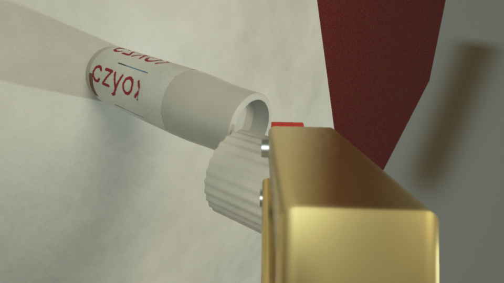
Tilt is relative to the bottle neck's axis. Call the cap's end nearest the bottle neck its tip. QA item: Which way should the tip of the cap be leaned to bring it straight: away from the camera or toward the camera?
The tip should be leaned 2.6° toward the camera.

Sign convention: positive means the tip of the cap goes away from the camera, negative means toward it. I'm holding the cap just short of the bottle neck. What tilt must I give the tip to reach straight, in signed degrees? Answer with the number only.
-2.6

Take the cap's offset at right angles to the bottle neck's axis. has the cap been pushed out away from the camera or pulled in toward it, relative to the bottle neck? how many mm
pulled in toward the camera, 3 mm

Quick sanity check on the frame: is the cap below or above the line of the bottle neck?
Below

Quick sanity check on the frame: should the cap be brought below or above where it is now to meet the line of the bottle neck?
Above

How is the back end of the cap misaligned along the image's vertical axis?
Tilted up

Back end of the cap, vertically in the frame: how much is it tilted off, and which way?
4.8°, up

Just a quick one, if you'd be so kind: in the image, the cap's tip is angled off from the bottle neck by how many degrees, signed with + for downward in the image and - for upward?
+4.8°
